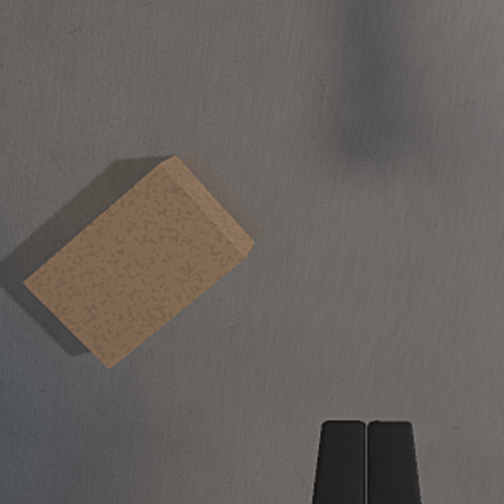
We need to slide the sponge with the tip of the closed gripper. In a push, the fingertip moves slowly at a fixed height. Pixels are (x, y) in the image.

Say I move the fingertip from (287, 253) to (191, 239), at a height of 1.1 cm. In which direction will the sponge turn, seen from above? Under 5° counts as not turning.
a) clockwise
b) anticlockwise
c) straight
b
